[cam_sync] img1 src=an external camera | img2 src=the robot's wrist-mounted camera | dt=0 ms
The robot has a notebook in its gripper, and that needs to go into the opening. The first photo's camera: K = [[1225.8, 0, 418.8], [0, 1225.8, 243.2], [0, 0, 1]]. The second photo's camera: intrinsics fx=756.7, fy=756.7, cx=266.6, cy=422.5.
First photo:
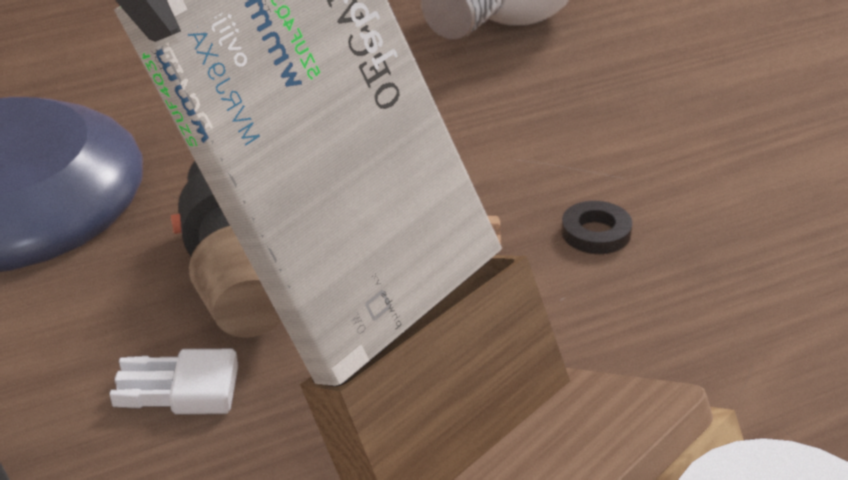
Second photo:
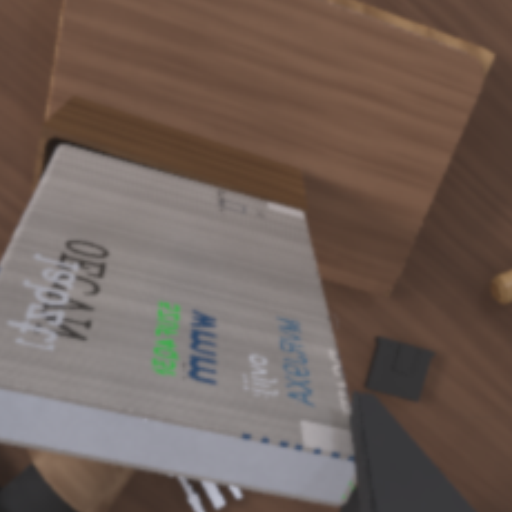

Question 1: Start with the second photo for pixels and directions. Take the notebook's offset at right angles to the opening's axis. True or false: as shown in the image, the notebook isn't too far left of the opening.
True
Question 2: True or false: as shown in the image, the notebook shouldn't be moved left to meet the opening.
False
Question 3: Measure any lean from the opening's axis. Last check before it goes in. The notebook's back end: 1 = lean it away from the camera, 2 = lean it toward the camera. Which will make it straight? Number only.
2
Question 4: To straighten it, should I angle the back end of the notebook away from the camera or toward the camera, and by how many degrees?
Toward the camera, 3 degrees
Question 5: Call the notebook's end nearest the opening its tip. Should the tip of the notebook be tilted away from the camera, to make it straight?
Yes
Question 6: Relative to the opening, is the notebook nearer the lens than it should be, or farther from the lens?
Nearer
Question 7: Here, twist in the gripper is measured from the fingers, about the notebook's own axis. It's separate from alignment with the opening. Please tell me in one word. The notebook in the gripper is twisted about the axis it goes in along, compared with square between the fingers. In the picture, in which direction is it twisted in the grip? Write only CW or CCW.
CW
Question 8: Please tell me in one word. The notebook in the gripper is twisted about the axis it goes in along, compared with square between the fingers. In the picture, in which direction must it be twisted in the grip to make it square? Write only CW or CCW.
CCW
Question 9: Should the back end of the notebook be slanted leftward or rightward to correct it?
It should be slanted leftward.
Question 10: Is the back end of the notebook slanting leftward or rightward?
It slants rightward.
